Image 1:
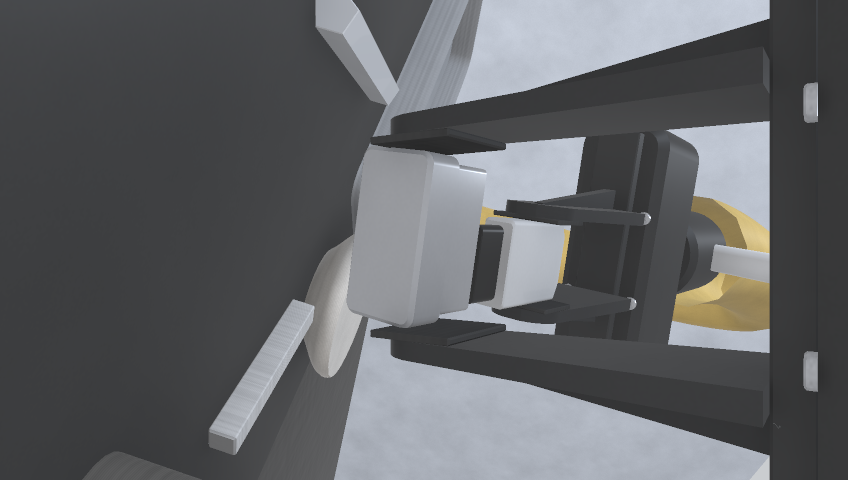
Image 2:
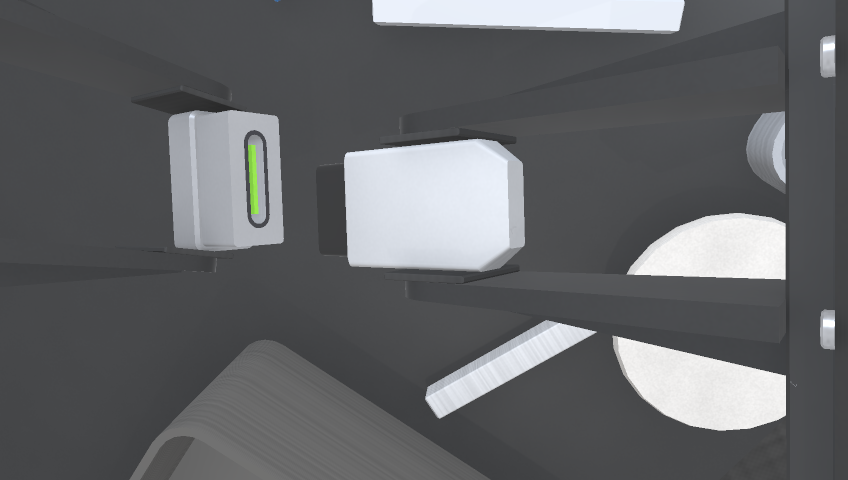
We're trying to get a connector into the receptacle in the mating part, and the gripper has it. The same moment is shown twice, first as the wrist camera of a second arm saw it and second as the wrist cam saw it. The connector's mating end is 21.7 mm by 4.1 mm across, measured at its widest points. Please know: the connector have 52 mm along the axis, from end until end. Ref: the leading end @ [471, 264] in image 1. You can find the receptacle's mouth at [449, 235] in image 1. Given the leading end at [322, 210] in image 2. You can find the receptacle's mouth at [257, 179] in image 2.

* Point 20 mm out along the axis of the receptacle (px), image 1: [491, 236]
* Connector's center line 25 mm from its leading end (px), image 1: [515, 261]
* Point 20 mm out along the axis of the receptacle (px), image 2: [312, 174]
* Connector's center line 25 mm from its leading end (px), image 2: [404, 208]
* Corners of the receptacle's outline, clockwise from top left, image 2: [247, 134], [262, 136], [266, 222], [251, 223]
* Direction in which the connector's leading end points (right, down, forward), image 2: [-0.81, 0.00, 0.58]
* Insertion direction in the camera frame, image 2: [-0.81, 0.00, 0.58]
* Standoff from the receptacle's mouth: 19 mm
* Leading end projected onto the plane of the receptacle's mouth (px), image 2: [271, 212]
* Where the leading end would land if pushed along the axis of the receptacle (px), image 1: [431, 267]
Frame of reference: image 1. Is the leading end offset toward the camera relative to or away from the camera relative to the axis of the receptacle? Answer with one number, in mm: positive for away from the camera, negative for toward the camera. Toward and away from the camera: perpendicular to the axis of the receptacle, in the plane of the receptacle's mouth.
+6
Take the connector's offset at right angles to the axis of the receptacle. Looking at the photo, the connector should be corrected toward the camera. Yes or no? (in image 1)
Yes
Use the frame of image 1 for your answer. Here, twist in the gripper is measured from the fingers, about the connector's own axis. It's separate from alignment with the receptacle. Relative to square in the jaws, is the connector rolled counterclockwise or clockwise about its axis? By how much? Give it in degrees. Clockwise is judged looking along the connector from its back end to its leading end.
0 degrees
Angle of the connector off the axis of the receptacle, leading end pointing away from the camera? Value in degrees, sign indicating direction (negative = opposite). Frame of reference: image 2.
0
